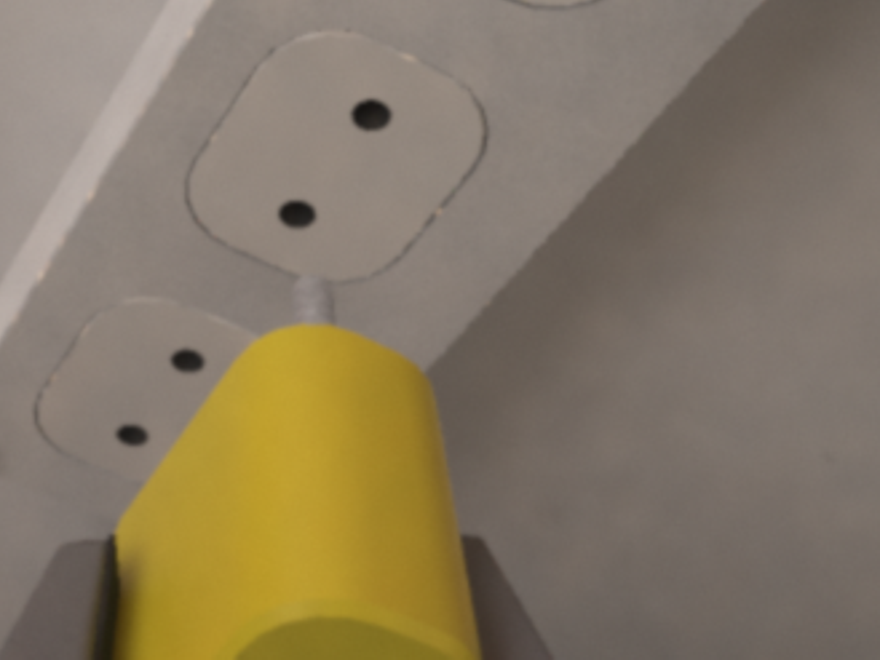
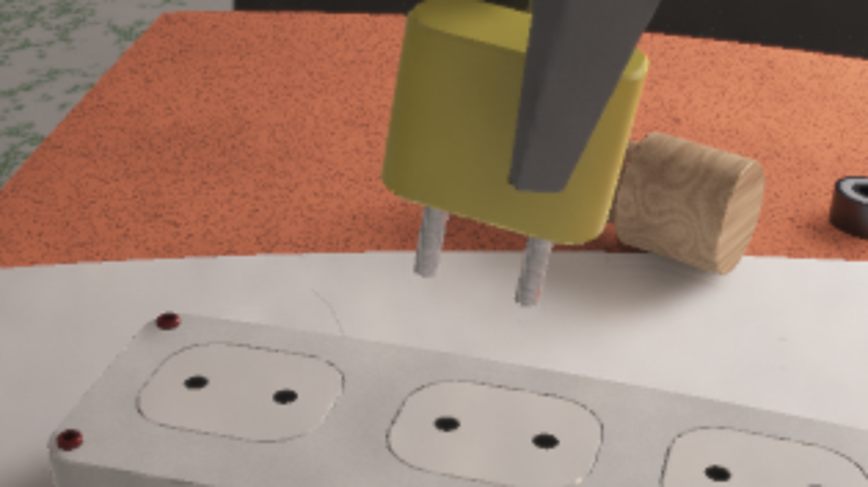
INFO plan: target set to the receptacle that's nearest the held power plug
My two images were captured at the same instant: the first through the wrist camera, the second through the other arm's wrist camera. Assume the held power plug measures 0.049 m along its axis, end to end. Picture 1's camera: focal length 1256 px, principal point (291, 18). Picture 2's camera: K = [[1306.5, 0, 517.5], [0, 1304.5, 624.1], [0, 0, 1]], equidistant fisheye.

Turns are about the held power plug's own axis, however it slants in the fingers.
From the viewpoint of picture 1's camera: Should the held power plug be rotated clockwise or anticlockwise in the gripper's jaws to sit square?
anticlockwise

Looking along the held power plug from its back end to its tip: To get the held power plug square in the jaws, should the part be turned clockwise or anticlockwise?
anticlockwise

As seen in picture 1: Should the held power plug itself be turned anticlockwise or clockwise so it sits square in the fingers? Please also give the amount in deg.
anticlockwise, 31°
